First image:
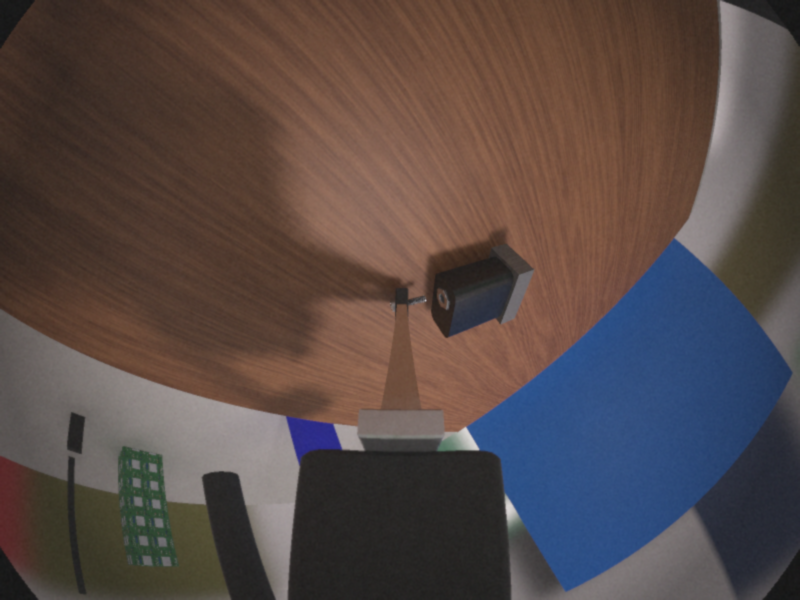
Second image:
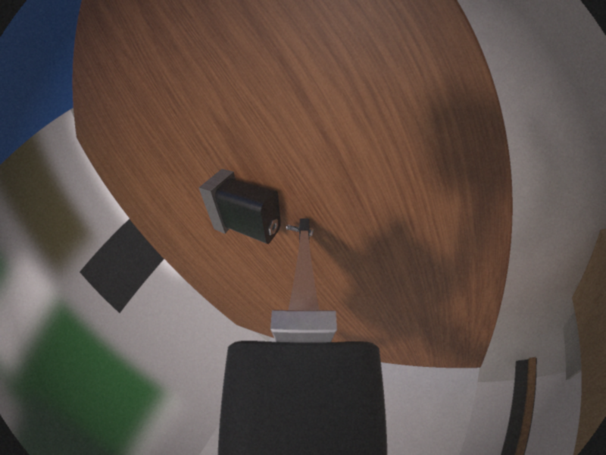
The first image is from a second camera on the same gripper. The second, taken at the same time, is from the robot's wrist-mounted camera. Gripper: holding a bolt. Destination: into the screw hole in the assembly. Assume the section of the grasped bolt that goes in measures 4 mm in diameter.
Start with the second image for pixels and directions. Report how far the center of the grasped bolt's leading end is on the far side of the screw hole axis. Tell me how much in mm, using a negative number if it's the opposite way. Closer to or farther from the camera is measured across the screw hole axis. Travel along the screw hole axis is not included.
3

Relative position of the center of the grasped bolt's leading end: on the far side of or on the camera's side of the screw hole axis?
far side

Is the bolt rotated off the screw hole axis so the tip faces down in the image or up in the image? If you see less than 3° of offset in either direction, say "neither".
down

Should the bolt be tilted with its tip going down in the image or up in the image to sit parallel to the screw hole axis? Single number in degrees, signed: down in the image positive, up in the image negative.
-7.0

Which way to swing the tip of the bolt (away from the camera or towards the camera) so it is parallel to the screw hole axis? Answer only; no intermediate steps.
away

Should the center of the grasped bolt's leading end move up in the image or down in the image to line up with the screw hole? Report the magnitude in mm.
3 mm down

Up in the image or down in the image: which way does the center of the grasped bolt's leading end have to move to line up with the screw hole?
down

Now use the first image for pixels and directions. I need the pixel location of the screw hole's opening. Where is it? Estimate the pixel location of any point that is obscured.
[441, 298]

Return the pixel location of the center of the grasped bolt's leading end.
[424, 298]

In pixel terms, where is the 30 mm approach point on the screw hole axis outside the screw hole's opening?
[393, 315]

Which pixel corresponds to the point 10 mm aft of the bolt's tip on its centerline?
[408, 302]

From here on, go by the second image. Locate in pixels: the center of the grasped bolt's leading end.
[287, 227]

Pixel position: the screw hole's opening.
[274, 227]

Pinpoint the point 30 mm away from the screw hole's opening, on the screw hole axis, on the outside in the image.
[310, 240]

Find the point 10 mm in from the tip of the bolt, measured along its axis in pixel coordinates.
[299, 229]

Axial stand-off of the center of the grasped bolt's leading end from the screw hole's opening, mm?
9 mm

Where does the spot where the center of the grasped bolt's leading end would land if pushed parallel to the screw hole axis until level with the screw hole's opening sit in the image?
[276, 223]

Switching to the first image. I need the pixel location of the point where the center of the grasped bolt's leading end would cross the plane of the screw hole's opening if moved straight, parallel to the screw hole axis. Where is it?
[438, 294]

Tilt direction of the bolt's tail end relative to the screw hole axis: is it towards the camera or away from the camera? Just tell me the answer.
away

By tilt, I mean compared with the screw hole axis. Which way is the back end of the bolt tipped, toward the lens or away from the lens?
Away from the lens
